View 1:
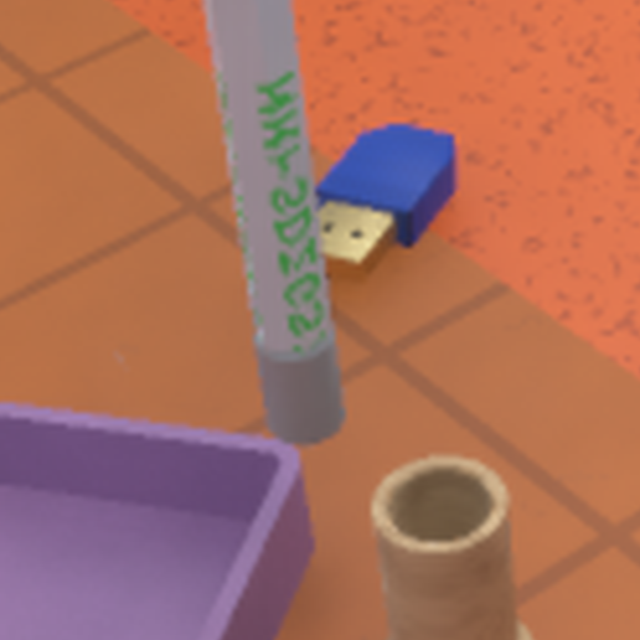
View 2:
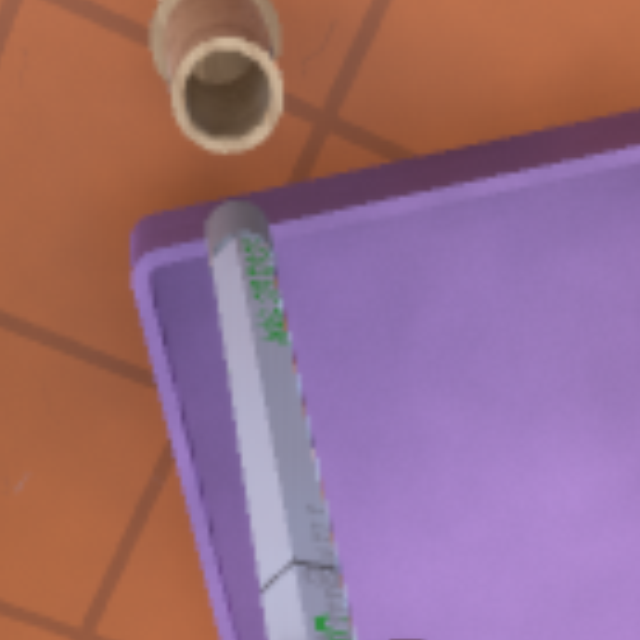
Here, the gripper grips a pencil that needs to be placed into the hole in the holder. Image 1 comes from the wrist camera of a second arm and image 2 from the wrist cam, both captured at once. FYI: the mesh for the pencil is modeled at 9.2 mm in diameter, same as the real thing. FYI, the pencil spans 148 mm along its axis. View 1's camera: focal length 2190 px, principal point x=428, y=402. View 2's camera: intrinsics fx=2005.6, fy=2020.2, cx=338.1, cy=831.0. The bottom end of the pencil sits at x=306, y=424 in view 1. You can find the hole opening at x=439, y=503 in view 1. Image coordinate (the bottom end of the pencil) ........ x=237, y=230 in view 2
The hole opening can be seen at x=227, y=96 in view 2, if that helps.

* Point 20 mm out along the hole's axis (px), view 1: x=425, y=373
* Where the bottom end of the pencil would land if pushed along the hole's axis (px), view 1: x=314, y=470
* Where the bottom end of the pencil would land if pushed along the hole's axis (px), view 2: x=233, y=212
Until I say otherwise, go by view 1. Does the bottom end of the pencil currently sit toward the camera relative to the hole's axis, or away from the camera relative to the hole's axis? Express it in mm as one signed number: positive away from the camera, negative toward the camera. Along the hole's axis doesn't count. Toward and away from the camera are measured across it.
8.5
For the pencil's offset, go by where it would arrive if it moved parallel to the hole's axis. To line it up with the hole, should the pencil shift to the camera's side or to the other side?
the camera's side
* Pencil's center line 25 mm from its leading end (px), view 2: x=249, y=295
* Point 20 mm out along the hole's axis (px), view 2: x=237, y=142
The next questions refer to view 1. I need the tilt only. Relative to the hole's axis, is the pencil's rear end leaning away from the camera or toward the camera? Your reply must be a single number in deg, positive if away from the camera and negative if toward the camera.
0
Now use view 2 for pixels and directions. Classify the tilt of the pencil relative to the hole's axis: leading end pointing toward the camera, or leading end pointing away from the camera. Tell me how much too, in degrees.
Away, 1°
